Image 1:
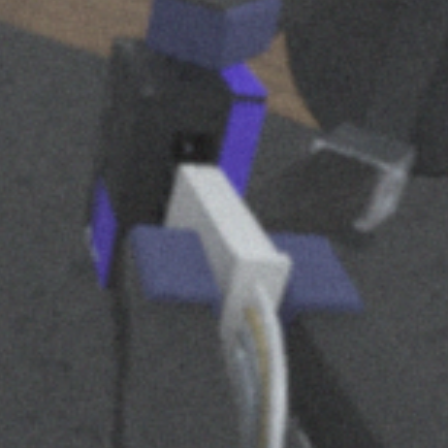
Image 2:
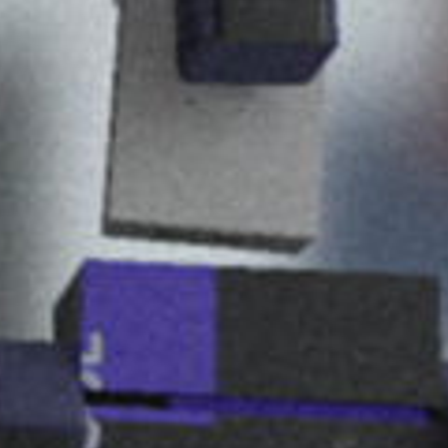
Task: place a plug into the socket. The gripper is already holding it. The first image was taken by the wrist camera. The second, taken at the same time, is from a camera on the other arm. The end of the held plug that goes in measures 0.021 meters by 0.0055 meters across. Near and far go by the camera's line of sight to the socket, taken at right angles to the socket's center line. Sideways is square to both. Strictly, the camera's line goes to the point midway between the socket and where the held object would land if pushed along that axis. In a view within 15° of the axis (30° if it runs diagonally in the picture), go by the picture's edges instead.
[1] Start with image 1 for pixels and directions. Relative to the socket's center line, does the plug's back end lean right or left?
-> Right
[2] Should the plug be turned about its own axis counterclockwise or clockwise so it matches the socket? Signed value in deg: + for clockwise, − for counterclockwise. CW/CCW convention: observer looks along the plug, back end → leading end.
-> -3
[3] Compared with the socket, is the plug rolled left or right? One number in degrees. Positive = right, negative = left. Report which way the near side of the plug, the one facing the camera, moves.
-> 3
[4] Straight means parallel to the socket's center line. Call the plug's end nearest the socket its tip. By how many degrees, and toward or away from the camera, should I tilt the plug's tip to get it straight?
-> 3 degrees, toward the camera.
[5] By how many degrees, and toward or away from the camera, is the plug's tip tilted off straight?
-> 3 degrees, away from the camera.
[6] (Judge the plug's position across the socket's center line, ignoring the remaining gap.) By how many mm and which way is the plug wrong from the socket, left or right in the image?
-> 1.9 mm left
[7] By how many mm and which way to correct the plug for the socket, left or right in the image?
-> 1.9 mm right
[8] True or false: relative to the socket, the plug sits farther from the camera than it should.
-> True
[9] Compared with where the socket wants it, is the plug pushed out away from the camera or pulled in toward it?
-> Pushed out
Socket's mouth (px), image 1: (180, 199)
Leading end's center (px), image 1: (181, 233)
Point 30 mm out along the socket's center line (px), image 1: (236, 315)
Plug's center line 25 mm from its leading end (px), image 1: (230, 325)
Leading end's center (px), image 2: (205, 239)
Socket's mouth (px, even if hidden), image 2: (231, 292)
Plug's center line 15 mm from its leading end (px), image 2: (214, 104)
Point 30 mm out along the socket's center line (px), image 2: (231, 20)
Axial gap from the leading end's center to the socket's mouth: 0.0058 m
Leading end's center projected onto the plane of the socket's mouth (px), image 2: (205, 292)
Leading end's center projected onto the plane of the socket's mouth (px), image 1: (173, 213)
